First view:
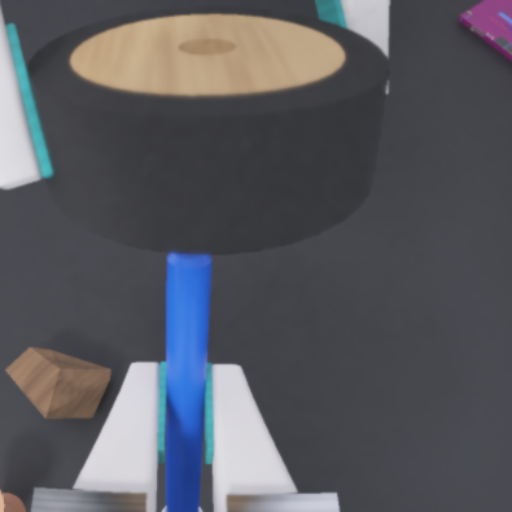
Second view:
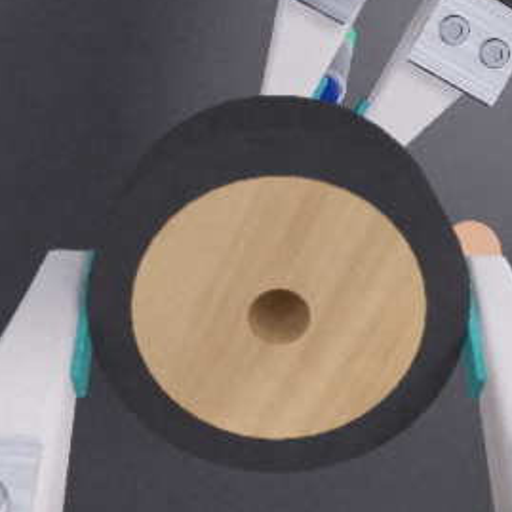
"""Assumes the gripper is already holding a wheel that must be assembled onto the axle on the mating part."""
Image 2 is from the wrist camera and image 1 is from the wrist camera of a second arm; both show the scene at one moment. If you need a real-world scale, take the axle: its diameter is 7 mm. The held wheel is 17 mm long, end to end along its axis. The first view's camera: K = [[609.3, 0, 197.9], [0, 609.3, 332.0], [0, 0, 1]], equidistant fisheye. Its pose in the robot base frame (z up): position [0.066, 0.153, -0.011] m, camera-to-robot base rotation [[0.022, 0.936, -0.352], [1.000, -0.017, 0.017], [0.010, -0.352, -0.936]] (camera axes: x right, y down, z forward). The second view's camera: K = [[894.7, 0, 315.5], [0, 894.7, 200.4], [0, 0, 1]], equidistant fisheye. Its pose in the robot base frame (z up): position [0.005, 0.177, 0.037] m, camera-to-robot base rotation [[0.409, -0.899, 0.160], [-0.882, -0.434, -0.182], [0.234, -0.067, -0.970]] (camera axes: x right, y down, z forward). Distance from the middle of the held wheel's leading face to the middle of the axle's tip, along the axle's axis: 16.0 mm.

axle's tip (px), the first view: (189, 252)
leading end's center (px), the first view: (209, 162)
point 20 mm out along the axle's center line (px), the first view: (193, 126)
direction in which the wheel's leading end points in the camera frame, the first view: [0.03, 0.72, 0.69]
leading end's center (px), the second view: (276, 259)
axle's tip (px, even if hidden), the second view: (290, 232)
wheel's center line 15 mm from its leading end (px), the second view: (278, 310)
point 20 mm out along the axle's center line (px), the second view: (273, 306)
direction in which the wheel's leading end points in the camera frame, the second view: [-0.06, -0.34, 0.94]
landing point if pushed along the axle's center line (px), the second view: (290, 203)
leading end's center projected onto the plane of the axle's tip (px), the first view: (205, 265)

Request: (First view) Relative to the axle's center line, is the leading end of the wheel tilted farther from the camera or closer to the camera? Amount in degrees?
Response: farther, 11 degrees

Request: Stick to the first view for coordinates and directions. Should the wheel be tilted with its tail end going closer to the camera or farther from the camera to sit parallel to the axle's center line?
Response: farther

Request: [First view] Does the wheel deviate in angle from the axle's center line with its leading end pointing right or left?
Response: right

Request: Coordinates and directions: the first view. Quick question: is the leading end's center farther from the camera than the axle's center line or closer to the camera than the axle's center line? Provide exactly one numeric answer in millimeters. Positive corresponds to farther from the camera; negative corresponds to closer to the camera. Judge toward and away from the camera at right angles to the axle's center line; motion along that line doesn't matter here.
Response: -4.3

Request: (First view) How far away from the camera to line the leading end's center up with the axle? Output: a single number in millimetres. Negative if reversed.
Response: 4.3

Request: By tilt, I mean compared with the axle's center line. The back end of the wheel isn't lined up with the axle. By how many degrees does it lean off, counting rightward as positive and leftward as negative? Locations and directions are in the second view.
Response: +6°

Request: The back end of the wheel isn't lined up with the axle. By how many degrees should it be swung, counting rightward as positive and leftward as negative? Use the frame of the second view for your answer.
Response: -6°
